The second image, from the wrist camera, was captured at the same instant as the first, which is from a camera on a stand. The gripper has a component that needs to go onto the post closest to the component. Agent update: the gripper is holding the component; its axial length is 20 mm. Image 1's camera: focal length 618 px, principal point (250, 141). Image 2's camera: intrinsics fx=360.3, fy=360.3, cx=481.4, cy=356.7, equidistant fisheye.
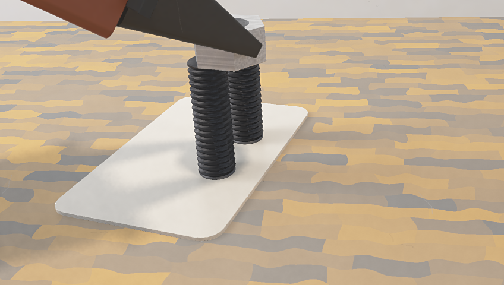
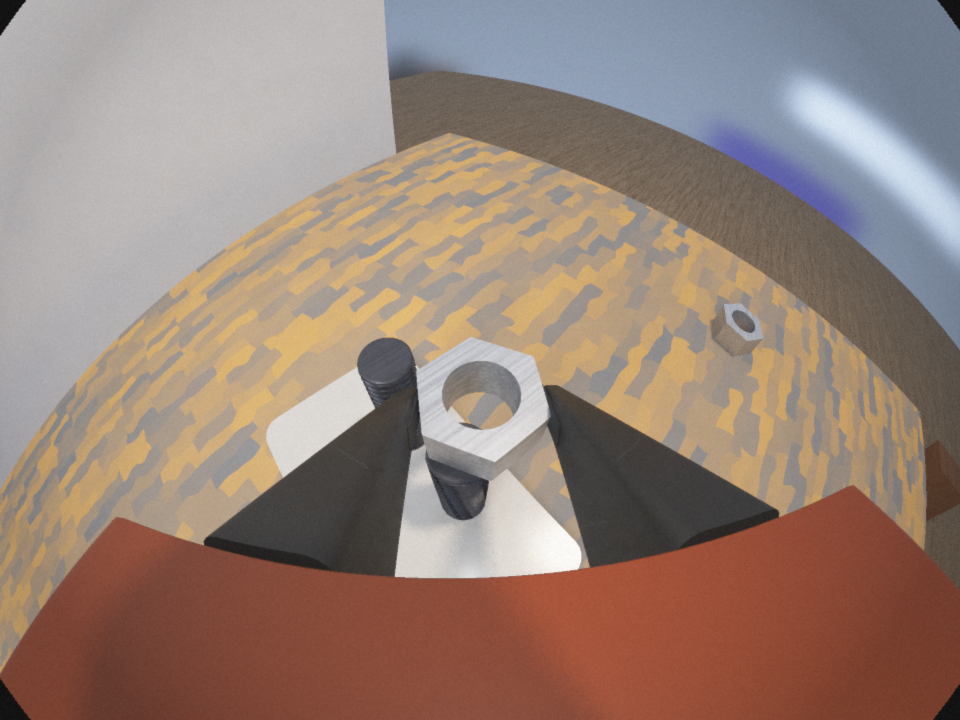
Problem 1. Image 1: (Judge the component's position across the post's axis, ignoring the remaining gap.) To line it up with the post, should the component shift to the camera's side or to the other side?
the other side
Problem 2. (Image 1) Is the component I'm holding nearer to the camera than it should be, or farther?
It's nearer than it should be.
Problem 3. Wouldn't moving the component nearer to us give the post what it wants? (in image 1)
No
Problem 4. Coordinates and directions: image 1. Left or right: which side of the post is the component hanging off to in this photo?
right
